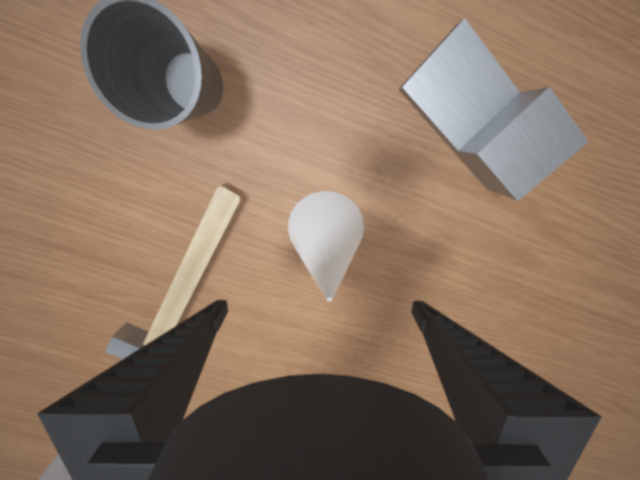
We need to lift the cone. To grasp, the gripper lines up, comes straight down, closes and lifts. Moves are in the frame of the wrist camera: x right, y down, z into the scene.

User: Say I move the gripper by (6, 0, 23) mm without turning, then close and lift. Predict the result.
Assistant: It's held firmly, and lifts cleanly.
